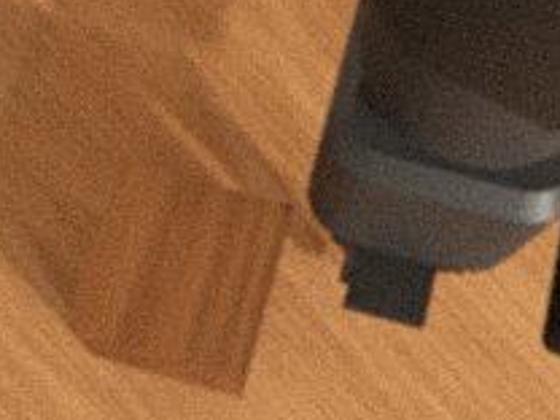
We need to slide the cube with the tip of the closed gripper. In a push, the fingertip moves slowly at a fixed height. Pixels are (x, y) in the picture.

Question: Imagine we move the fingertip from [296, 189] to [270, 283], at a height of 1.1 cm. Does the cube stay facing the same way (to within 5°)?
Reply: No
